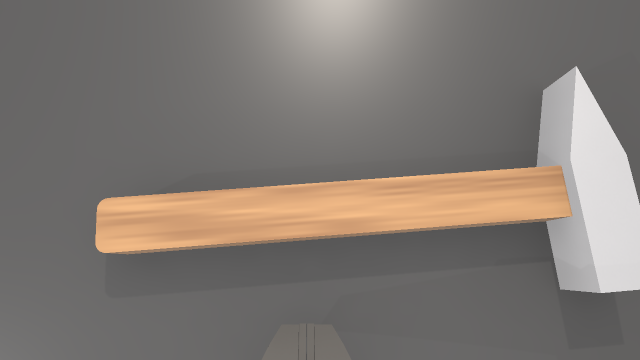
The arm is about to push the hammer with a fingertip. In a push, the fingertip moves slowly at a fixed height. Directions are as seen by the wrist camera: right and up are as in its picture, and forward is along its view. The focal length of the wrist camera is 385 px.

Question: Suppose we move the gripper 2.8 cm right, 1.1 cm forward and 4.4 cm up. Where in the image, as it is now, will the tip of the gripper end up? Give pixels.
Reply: [384, 199]

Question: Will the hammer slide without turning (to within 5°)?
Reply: No.
